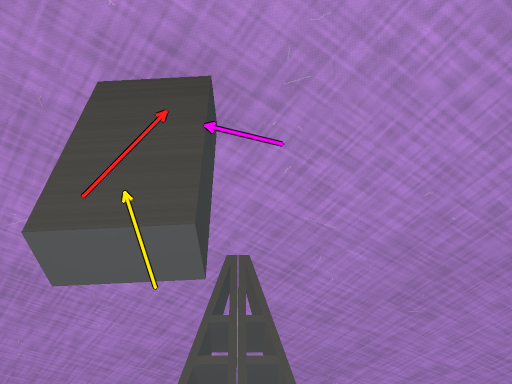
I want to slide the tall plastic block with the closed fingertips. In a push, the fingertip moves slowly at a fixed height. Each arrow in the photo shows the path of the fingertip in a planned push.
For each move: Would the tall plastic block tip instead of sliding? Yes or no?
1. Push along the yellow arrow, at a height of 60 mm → Yes
